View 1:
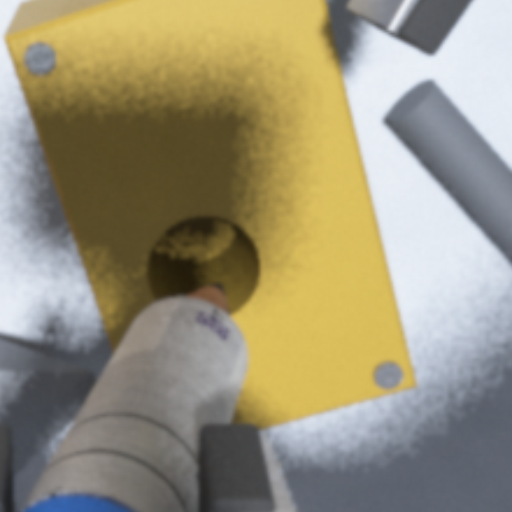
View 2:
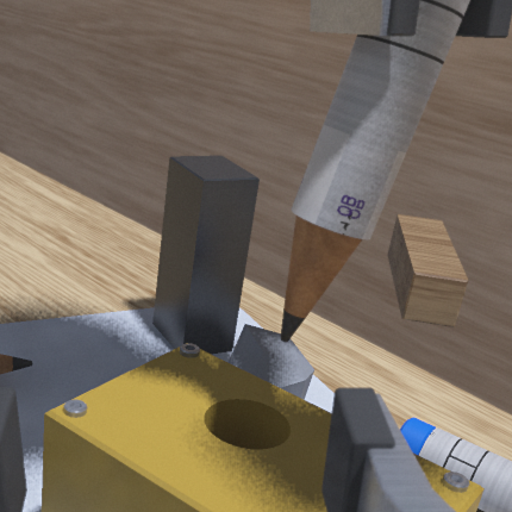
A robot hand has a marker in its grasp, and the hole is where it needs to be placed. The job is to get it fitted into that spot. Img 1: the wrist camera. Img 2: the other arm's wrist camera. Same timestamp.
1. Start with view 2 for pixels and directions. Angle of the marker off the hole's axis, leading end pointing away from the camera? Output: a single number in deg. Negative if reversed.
-10

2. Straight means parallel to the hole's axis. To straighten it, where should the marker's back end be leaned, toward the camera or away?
It should be leaned toward the camera.

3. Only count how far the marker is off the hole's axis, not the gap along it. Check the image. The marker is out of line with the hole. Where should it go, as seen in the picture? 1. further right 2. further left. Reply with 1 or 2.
2

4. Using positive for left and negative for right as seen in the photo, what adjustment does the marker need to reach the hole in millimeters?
+5.2 mm

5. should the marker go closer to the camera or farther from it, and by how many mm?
farther from the camera, 5.2 mm

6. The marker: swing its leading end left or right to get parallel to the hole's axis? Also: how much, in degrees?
right, 11°
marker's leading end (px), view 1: (217,287)
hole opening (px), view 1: (203,270)
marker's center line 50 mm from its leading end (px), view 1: (157,416)
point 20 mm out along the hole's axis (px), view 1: (212,308)
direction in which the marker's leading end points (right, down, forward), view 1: [0.26, -0.38, 0.89]
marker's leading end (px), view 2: (283,340)
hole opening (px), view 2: (247,423)
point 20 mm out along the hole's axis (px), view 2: (259,356)
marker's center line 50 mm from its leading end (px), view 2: (366,134)
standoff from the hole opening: 28.1 mm
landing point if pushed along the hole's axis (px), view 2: (265,438)
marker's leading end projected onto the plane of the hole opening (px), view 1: (204,235)
